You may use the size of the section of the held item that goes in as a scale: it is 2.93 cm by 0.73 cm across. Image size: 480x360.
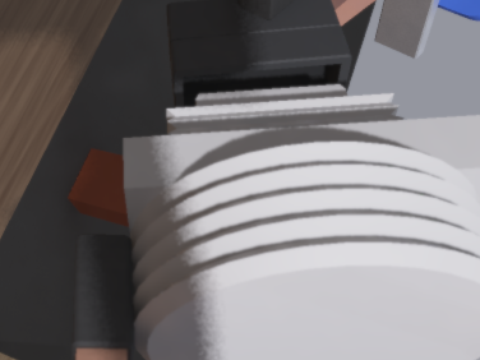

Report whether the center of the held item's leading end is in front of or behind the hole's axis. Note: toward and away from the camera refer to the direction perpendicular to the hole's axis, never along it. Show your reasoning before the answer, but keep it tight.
Tip at [267, 101], hole at [259, 89]
Gap along the axis ≈ 9.1 mm
Pushed straight in, it lands at [260, 70]
Its miss has a component of 17.8 px toward the viewer
Scale that way ≈ 3.25 px/mm
Offset = 17.8 / 3.25 = 5.5 mm
Final answer: In front
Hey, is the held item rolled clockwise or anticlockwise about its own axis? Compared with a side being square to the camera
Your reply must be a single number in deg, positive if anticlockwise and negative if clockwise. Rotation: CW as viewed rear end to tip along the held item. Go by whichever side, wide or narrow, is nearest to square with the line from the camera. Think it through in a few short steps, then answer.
Across its tip, its midline runs from [198, 105] to [336, 96]
Square to the camera, that would run from [200, 116] to [337, 85]
So it's rolled about 13° clockwise
Final answer: -13
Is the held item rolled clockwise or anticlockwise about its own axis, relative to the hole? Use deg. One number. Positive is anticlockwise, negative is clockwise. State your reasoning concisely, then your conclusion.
Across its tip, its midline runs from [198, 105] to [336, 96]
Matched to the hole, that would run from [198, 106] to [337, 95]
So it's rolled about 1° clockwise
Final answer: -1
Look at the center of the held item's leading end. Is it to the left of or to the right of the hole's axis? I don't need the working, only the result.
Right
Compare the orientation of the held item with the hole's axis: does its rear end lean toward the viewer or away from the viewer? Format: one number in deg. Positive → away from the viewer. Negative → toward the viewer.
0
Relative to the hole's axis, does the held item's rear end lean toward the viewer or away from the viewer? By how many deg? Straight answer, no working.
0°
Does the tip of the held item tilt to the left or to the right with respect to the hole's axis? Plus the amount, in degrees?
0°
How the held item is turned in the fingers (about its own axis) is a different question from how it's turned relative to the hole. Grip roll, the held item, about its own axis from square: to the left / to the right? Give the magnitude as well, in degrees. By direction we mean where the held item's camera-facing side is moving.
8° left
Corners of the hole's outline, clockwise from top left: [182, 77], [341, 63], [334, 100], [184, 112]
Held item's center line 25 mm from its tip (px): [289, 200]
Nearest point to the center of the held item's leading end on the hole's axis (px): [266, 119]
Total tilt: 0°
